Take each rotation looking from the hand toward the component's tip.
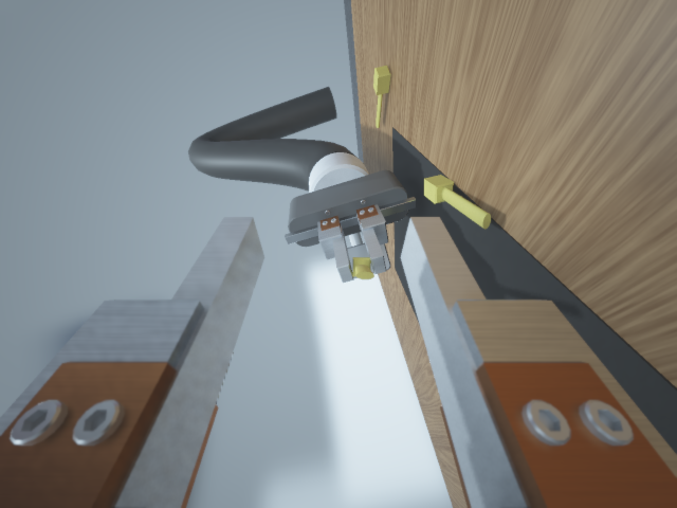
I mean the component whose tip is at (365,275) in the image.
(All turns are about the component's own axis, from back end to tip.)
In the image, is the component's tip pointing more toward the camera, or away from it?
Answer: Toward

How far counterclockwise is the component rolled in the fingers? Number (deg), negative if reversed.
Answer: +15.7
